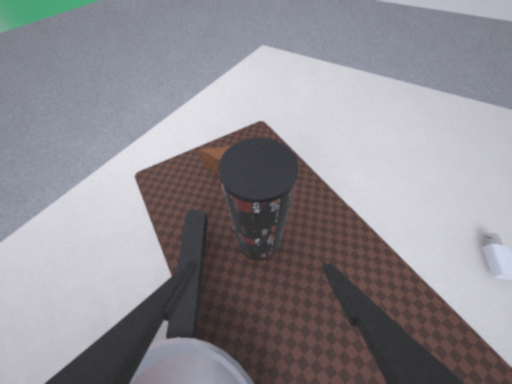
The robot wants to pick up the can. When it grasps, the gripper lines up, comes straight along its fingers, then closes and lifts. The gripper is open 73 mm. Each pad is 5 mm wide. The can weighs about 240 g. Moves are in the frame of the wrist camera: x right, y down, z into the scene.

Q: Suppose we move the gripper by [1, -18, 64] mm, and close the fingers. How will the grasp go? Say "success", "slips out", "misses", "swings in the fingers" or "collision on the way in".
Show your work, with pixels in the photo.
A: Open fingertips: [219, 219] and [301, 220]
Their height above the table: 70 mm
Way in: clear.
The fingers overlap it by 26 mm from their tips.
Width at the pads: 49 mm
Once gripped, the pads press on it about 20° from head-on.
Weight: about 240 g
Center of mass: [258, 212]
The pads can hold that.
Answer: success
